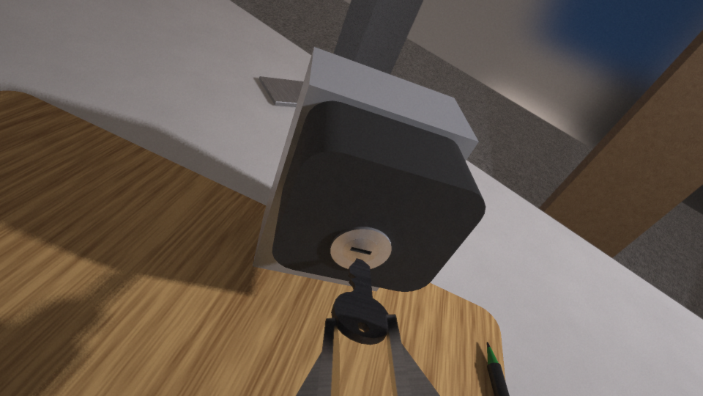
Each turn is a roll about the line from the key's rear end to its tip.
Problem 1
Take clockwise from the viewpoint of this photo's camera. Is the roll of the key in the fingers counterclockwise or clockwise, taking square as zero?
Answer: clockwise
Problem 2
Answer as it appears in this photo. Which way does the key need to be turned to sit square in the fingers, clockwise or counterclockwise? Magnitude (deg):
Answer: counterclockwise, 24°
